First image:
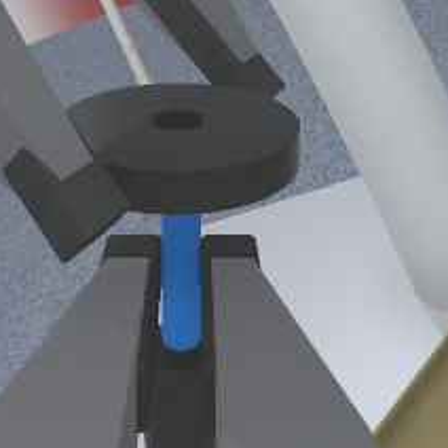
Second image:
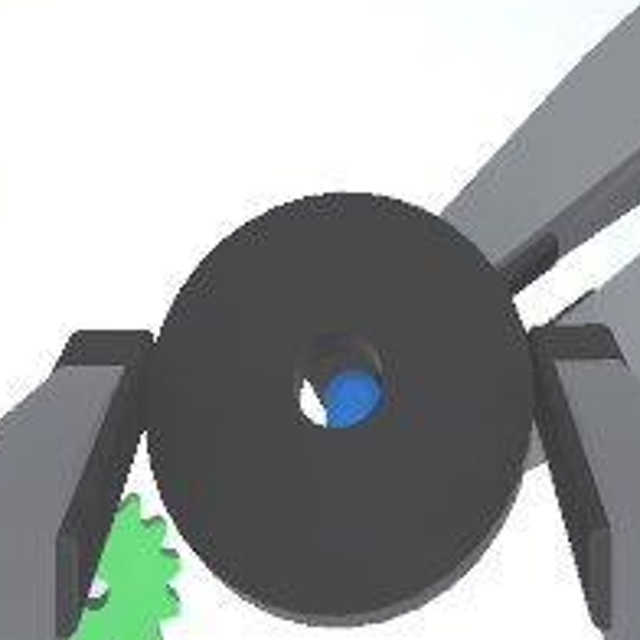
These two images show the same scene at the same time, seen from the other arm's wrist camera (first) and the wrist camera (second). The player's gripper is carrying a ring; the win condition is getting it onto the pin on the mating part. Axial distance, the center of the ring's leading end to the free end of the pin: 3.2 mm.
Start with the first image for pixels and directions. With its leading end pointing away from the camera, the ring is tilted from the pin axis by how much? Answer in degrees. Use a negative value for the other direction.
-5
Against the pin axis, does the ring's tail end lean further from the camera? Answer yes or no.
yes
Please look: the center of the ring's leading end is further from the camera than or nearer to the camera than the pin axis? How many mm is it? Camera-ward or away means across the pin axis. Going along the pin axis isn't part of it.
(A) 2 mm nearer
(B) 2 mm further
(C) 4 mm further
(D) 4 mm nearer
B
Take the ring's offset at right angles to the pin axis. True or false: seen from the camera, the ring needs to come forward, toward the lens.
True
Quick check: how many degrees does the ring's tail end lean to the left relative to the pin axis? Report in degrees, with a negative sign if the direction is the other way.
0
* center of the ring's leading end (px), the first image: (177, 157)
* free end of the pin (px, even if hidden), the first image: (180, 178)
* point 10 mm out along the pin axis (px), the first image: (180, 126)
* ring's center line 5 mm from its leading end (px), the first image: (177, 130)
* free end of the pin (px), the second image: (353, 396)
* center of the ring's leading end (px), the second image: (343, 398)
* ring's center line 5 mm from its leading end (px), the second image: (339, 384)
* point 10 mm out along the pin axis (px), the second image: (352, 363)
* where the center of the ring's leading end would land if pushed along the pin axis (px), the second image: (344, 408)
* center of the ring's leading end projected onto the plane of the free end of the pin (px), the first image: (177, 173)
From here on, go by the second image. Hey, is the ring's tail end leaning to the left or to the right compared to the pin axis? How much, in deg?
5° left
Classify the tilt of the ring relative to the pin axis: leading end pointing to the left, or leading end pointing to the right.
right
